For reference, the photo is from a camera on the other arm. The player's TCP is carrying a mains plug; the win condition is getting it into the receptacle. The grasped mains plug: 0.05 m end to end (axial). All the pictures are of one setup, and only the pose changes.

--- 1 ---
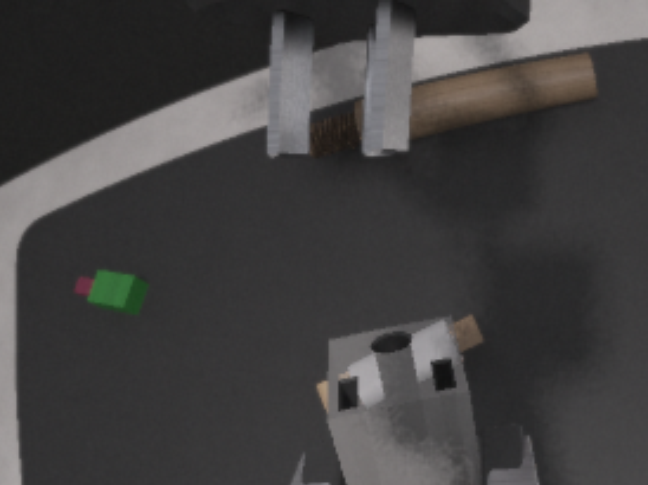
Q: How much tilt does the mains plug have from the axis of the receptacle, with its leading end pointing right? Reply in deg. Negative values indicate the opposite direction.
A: -12

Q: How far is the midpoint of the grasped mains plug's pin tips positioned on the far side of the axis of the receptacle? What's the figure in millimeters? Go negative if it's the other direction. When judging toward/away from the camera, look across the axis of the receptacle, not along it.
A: -1.6

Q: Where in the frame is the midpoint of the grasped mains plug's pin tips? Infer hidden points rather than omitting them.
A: (358, 155)

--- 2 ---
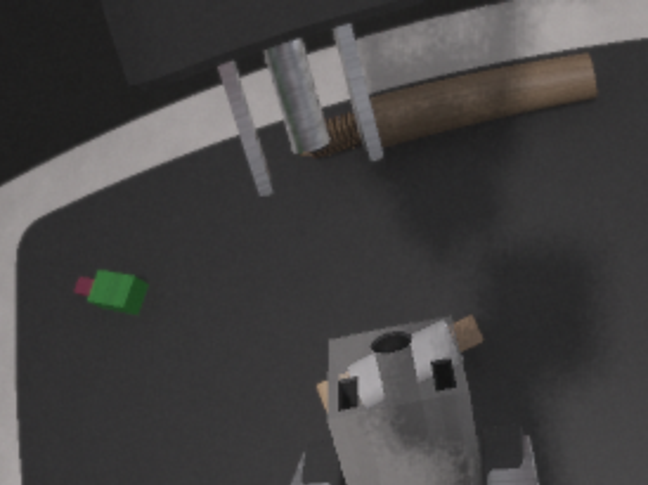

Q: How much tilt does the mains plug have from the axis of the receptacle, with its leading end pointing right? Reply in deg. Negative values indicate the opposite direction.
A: 5

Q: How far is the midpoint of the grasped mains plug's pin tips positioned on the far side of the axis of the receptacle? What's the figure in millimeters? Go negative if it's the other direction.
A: 2.1

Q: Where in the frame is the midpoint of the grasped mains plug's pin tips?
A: (316, 160)

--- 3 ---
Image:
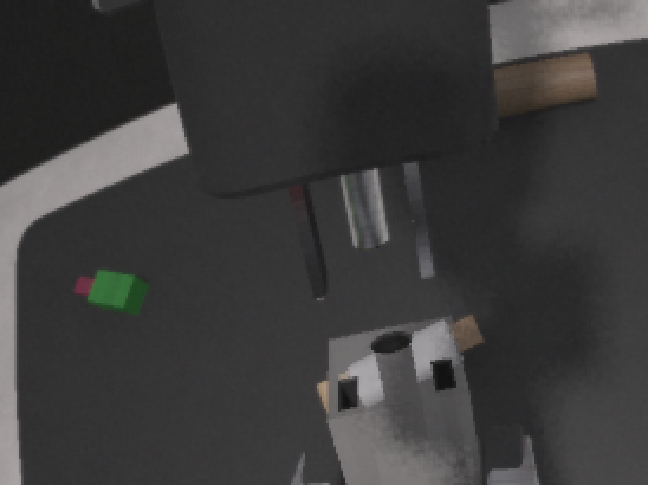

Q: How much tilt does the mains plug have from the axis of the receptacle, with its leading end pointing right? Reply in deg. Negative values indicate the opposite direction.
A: 0

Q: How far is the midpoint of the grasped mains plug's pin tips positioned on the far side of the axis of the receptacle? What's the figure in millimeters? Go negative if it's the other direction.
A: 0.0

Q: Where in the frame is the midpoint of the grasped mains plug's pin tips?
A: (372, 261)

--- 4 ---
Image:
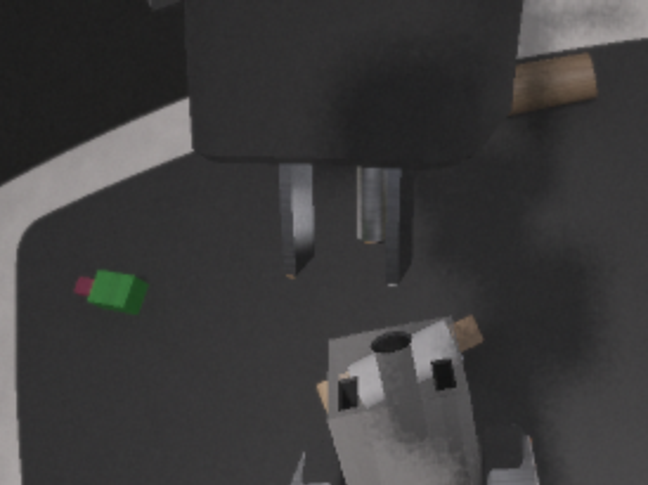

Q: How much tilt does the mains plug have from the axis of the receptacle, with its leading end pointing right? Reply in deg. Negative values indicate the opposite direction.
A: -10

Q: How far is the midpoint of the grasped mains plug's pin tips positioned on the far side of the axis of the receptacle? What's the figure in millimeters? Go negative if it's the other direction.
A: 1.4

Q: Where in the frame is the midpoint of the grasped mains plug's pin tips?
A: (361, 255)

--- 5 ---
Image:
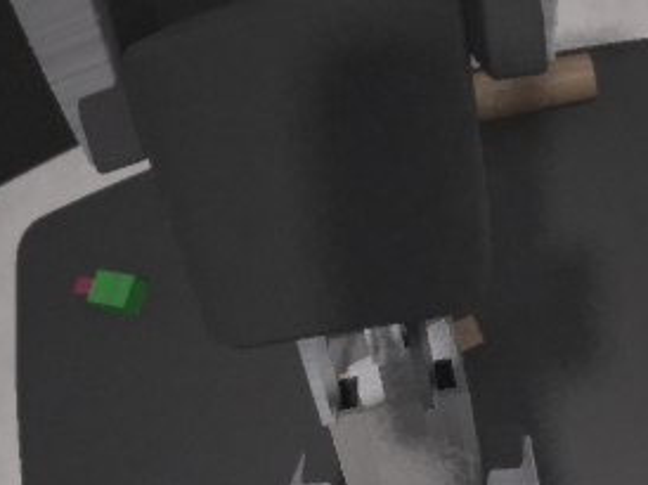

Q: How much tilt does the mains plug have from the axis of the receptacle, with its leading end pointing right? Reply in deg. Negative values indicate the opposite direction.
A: 1

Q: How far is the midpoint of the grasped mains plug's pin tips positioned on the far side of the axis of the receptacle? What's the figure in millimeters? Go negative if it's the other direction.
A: -4.8

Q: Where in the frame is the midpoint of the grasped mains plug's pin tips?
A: (385, 382)

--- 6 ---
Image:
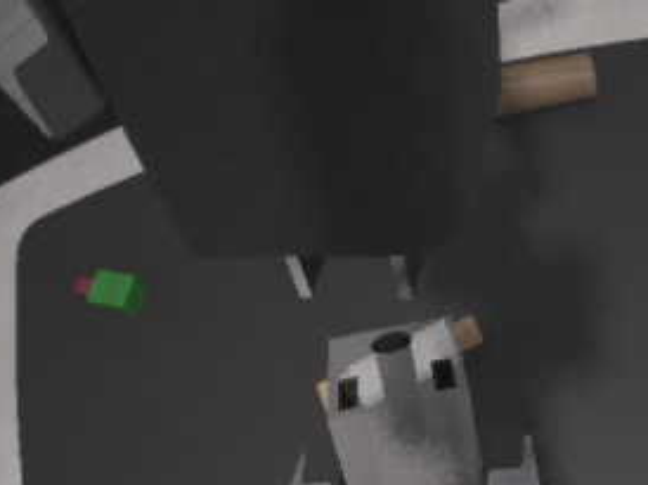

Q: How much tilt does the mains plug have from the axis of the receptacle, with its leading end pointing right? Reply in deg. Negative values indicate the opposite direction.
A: 3

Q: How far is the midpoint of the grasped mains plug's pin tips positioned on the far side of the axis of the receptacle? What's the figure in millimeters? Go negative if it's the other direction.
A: 1.8

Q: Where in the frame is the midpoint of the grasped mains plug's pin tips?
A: (371, 248)

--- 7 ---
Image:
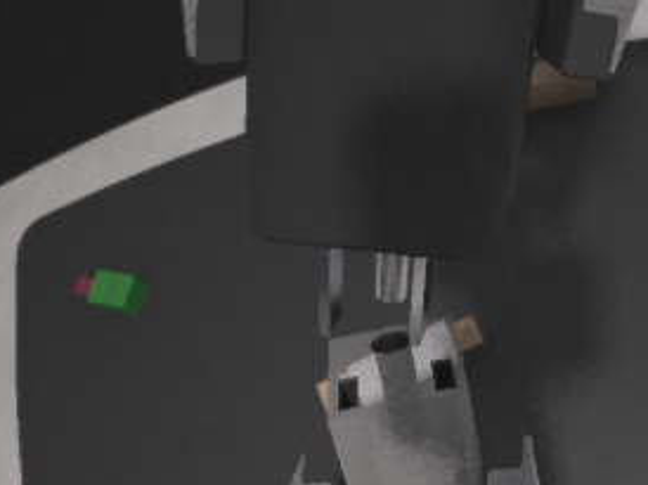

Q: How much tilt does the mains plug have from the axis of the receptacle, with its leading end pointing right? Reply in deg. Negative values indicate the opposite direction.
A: -12

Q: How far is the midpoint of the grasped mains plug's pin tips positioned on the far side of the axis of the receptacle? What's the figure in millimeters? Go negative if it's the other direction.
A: 11.1

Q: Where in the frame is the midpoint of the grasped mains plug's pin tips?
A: (382, 314)

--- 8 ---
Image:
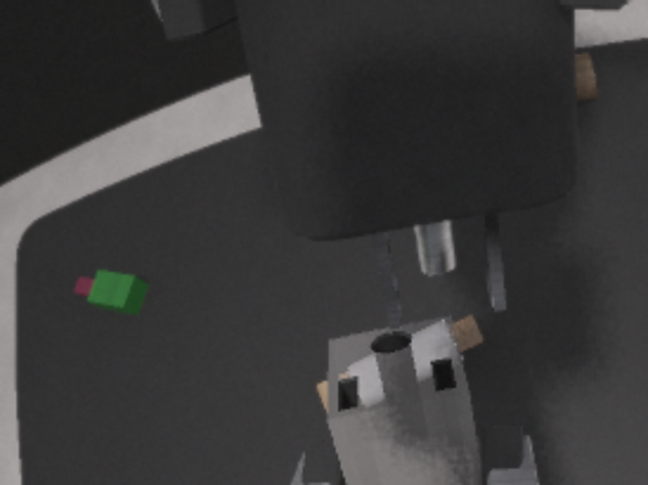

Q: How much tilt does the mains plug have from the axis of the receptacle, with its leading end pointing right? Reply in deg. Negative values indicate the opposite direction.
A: 0

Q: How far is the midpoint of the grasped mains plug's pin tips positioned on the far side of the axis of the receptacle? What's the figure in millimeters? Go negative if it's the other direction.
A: 0.1

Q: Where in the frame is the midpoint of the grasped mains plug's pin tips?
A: (442, 289)
